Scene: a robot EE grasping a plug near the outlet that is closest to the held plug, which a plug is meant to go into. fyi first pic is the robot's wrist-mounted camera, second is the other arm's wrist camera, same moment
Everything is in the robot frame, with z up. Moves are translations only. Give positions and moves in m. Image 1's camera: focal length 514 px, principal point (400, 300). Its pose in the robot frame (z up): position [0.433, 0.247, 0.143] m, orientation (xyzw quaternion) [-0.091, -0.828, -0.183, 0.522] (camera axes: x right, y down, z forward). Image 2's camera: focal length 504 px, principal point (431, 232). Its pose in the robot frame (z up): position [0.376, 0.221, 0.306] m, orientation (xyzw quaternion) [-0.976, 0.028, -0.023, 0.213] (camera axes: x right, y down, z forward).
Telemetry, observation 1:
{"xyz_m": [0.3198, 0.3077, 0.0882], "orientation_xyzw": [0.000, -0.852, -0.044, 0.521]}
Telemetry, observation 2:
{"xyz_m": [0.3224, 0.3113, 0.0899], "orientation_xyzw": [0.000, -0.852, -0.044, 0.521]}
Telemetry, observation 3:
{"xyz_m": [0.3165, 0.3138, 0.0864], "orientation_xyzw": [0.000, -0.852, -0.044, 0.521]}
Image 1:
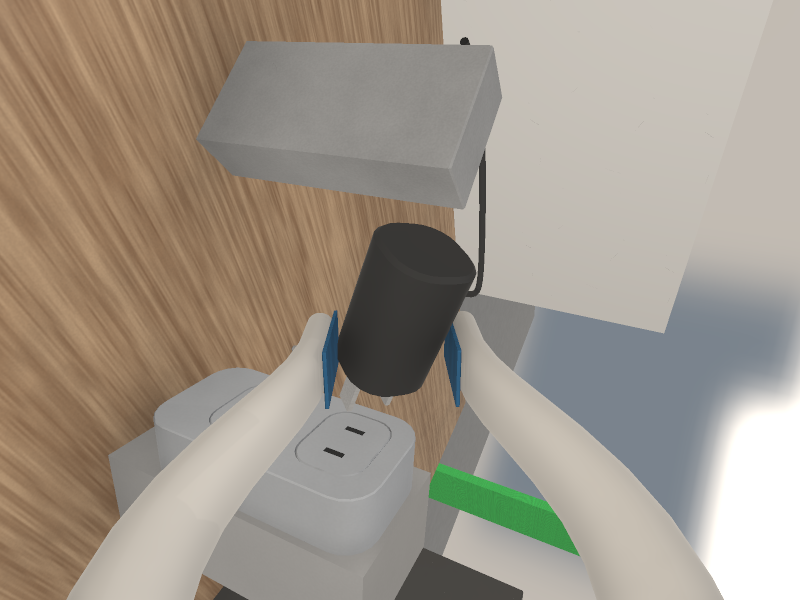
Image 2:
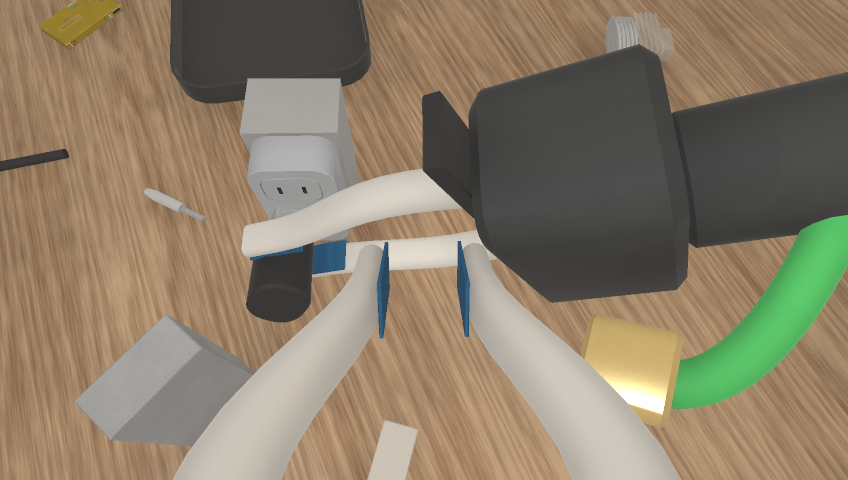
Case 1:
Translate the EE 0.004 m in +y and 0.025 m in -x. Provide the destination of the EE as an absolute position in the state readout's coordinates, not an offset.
[0.2915, 0.3178, 0.0864]
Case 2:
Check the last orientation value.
[0.000, -0.852, -0.044, 0.521]
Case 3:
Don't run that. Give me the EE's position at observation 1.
[0.3198, 0.3077, 0.0882]
